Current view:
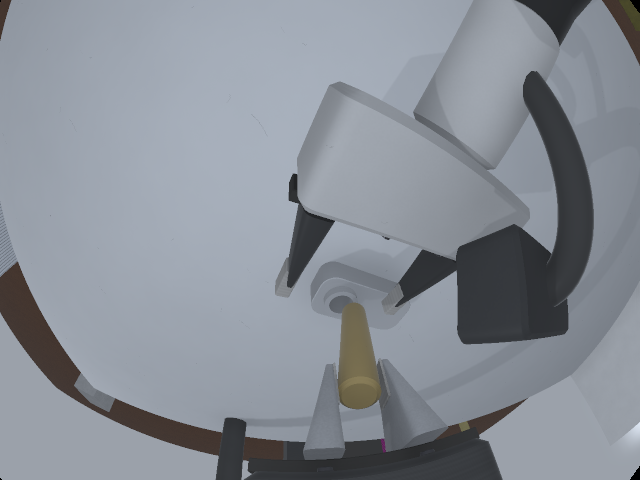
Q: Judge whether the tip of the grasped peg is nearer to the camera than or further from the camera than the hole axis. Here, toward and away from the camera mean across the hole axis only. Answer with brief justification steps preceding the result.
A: Tip at (353, 312), hole at (341, 304)
Gap along the axis ≈ 5.9 mm
Pushed straight in, it lands at (352, 307)
Its miss has a component of 5.1 px further from the camera
Scale that way ≈ 0.91 px/mm
Offset = 5.1 / 0.91 = 5.6 mm
Final answer: Further
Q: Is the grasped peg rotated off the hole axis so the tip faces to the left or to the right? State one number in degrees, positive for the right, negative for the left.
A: 3
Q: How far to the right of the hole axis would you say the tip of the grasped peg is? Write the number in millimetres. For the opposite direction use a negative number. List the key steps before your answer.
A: Tip at (353, 312), hole at (341, 304)
Gap along the axis ≈ 5.9 mm
Pushed straight in, it lands at (352, 307)
Its miss has a component of 10.4 px to the right
Scale that way ≈ 1.29 px/mm
Offset = 10.4 / 1.29 = 8.1 mm
Final answer: 8.1
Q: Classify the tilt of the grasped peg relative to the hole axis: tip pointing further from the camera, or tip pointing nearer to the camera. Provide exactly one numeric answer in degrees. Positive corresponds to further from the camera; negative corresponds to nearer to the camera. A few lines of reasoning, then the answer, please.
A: If it were straight, the grasped peg would be seen about 46° from end-on
It's seen about 20° from end-on
Its tail end leans 46 - 20 = 26° nearer to the camera, so its tip points further from the camera
Final answer: 26
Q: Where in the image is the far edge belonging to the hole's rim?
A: (343, 312)
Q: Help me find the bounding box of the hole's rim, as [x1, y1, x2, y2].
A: [329, 295, 353, 313]
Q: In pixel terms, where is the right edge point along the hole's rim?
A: (353, 302)
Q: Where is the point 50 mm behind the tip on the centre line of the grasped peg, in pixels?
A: (355, 342)
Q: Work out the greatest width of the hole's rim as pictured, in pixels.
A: 24 px
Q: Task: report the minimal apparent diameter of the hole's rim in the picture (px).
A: 17 px
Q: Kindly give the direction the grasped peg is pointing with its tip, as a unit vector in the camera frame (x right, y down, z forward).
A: [0.12, -0.06, 0.99]
